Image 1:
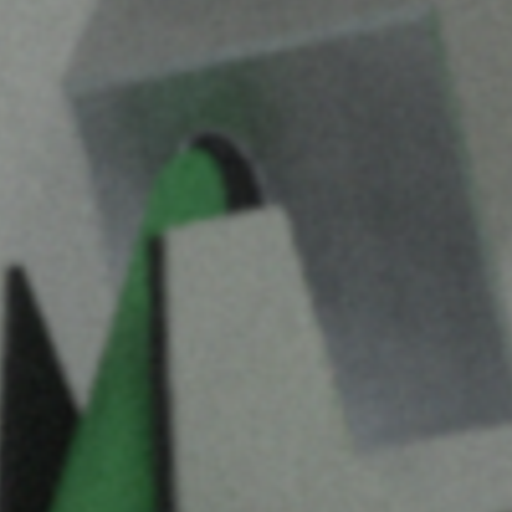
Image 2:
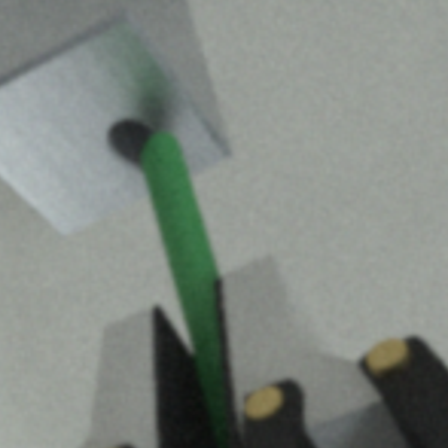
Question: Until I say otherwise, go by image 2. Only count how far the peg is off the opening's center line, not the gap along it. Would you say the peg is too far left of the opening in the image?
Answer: No
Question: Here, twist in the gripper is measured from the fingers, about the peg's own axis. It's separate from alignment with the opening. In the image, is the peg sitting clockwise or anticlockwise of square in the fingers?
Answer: clockwise
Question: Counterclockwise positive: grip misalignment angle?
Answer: -24°
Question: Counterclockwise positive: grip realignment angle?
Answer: +24°
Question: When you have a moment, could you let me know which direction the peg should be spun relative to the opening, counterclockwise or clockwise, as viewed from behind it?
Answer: Counterclockwise
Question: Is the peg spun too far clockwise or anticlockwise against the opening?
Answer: clockwise
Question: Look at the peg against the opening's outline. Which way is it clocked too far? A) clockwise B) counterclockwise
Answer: A
